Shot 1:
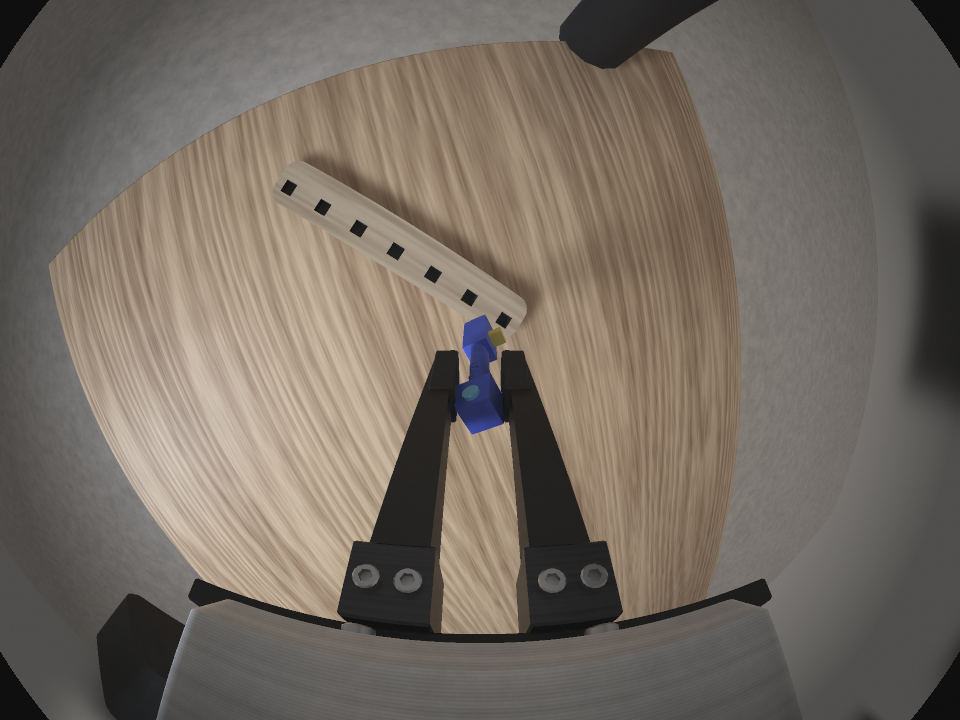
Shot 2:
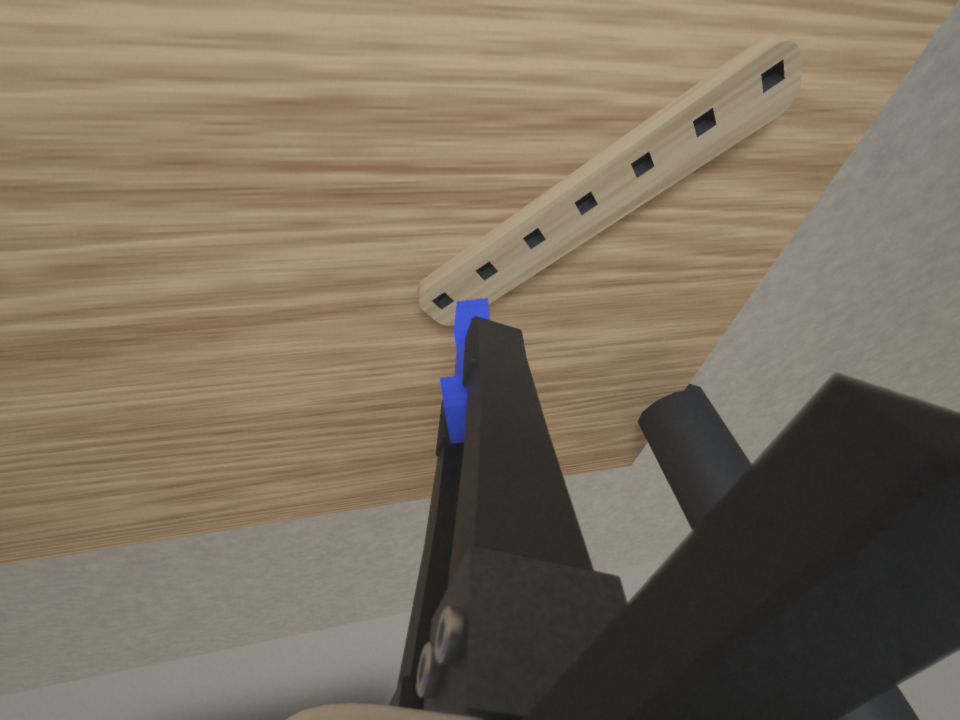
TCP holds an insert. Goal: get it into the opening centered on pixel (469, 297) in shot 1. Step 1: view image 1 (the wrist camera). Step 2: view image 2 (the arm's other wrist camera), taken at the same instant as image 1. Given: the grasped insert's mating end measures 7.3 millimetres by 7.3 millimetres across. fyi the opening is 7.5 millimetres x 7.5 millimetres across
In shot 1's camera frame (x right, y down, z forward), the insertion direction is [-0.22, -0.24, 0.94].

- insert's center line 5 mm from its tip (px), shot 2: [474, 311]
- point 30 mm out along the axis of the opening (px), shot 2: [502, 318]

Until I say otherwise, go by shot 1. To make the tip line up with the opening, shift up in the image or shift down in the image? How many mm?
11.1 mm up

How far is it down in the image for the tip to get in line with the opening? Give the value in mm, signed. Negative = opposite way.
-11.1
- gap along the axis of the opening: 25.0 mm
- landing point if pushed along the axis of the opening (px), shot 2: [463, 267]

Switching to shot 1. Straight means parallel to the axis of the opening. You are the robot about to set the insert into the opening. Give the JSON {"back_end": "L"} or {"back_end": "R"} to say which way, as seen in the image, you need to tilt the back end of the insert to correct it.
{"back_end": "R"}

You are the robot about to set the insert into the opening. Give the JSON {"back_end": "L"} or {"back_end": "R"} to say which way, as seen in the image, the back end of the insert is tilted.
{"back_end": "L"}
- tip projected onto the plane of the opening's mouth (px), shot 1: [470, 317]
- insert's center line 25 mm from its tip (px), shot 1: [479, 347]
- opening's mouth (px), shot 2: [486, 271]
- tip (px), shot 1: [479, 323]
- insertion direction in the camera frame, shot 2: [-0.20, -0.75, 0.64]

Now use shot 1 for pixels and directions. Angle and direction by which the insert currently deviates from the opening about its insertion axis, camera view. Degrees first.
29.4° clockwise

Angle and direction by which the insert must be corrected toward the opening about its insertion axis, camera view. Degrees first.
29.4° counterclockwise
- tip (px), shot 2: [474, 306]
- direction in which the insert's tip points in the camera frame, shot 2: [0.00, -0.52, 0.85]

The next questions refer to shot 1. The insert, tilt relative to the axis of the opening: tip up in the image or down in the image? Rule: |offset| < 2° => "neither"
up

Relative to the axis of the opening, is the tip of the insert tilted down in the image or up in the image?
up
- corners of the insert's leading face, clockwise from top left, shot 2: [463, 298], [482, 296], [484, 313], [466, 315]

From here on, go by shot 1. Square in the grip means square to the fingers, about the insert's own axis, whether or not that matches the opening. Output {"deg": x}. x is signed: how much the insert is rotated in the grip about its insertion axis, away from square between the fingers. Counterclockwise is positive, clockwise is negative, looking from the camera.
{"deg": 25.1}
